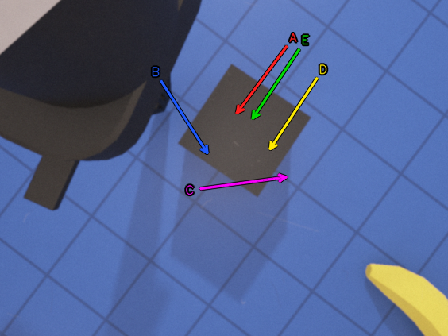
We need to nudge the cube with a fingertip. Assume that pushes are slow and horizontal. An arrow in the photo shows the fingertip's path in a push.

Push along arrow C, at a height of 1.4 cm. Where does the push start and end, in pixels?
From [200, 188] to [285, 177]

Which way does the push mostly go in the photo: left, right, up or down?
right

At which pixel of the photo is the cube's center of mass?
[241, 133]

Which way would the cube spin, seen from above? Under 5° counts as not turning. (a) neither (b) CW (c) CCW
c
